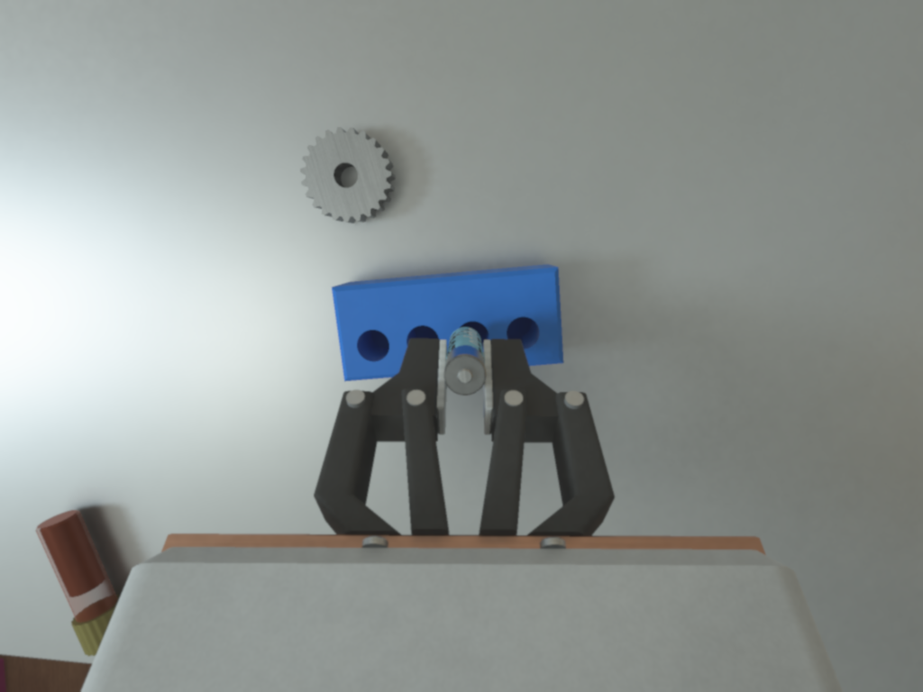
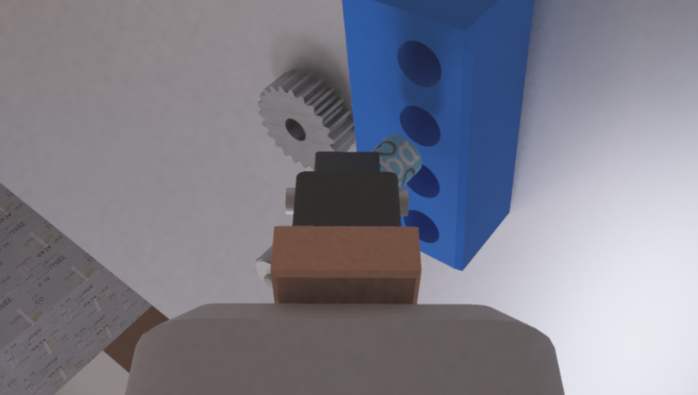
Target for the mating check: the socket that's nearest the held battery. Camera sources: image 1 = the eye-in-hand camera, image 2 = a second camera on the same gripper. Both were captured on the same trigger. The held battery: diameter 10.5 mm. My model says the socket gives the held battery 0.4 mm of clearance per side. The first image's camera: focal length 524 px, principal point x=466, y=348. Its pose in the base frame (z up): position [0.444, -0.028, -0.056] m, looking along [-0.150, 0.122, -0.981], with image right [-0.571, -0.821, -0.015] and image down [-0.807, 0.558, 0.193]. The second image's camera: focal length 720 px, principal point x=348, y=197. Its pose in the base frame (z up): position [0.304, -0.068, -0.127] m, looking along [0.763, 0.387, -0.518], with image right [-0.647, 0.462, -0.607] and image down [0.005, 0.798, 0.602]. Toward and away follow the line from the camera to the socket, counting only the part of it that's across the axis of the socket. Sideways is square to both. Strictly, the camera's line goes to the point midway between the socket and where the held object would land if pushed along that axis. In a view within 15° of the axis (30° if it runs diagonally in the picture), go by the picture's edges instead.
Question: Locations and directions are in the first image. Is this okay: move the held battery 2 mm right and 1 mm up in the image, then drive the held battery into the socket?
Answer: Yes. It's already straight, so go ahead.

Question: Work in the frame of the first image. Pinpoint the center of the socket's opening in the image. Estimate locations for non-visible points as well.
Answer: x=472, y=337

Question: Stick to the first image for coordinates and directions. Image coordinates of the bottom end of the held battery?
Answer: x=465, y=342

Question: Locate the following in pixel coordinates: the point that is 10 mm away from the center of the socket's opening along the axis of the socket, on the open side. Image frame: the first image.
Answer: x=472, y=342

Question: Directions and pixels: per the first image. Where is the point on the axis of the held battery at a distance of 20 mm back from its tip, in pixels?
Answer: x=465, y=355

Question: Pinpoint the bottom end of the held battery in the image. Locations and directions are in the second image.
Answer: x=403, y=152

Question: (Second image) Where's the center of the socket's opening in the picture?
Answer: x=419, y=126

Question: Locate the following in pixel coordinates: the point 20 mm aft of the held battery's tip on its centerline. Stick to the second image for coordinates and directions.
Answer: x=349, y=205

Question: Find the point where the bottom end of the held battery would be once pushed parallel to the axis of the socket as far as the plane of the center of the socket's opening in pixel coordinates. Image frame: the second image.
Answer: x=421, y=135

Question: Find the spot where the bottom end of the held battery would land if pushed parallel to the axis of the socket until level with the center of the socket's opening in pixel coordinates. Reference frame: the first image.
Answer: x=465, y=338

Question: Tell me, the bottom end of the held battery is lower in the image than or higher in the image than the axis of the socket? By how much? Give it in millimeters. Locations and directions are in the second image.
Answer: 2 mm lower

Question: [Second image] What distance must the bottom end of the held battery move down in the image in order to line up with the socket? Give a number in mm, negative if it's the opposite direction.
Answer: -2
